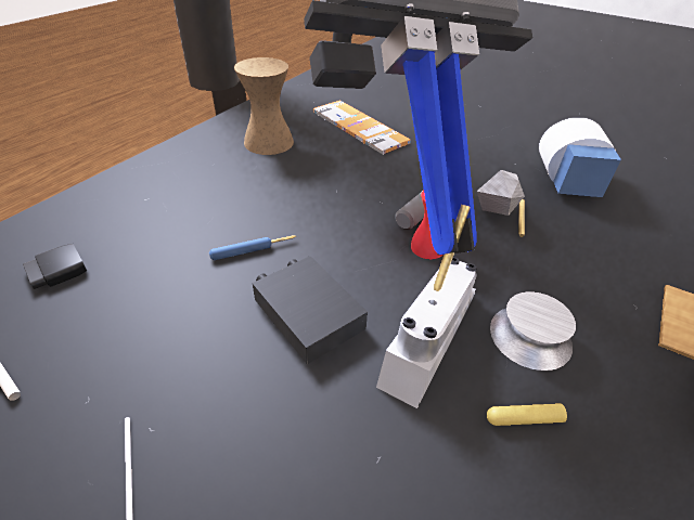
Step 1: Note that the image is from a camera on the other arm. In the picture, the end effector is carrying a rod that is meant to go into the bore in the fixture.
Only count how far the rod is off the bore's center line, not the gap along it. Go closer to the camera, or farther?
Farther.
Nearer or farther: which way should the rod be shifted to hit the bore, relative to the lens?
Farther
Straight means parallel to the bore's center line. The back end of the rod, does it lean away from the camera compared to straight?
Yes
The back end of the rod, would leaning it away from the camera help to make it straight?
No
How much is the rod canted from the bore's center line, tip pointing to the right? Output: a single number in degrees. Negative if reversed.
-2.5
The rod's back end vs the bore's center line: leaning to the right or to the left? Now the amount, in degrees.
right, 2.5 degrees
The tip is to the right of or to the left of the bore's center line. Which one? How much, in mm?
0.0 mm
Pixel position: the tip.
(436, 290)
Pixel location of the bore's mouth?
(433, 302)
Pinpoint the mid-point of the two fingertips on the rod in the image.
(455, 252)
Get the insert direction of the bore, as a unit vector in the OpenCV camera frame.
[-0.13, 0.84, 0.53]
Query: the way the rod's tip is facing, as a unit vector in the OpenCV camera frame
[-0.28, 0.94, 0.21]
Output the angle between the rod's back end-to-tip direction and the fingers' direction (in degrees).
27.7 degrees
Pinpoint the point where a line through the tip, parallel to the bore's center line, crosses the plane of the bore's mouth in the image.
(432, 305)
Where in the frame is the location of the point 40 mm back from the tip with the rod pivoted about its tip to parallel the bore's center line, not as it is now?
(455, 225)
